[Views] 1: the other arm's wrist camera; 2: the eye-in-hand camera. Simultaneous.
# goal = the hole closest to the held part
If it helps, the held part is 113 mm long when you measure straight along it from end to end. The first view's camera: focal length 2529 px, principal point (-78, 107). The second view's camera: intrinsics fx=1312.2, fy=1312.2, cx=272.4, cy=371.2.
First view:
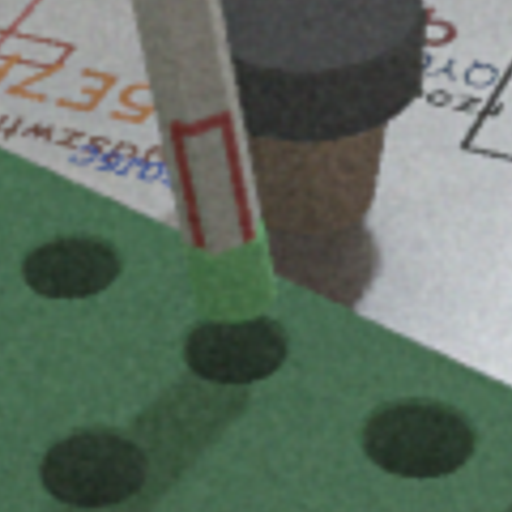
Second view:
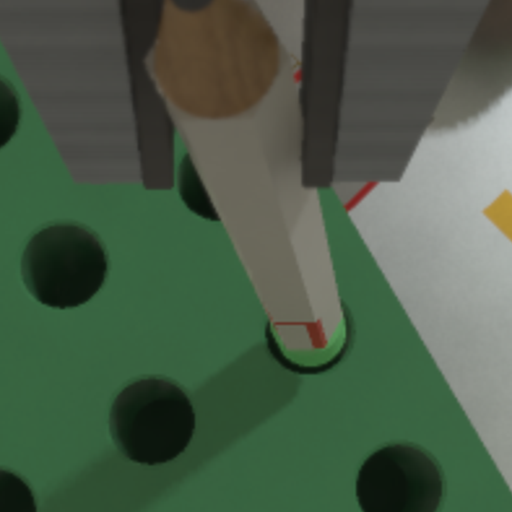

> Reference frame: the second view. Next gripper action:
Swing the held part's tail end 7 degrees to the right and 3 degrees toward the bottom of the picture, pivoting on its lower end. Shift the held part 1.2 mm toward the top of the picture. Then push it straight in.
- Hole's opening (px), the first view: (234, 346)
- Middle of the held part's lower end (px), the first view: (236, 302)
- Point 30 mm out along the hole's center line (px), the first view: (227, 145)
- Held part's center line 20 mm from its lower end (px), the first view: (209, 167)
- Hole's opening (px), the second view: (308, 331)
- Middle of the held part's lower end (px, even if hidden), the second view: (311, 333)
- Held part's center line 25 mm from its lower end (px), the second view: (298, 295)
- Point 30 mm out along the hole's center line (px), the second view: (320, 300)
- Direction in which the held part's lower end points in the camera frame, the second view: [0.09, 0.16, 0.98]
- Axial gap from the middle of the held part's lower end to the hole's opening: 7.7 mm
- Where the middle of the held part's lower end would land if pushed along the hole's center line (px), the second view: (308, 339)
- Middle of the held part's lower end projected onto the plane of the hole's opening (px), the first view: (238, 352)
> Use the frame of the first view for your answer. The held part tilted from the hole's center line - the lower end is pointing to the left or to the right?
Right
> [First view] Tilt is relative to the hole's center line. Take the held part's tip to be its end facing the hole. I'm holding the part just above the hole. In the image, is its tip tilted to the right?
Yes
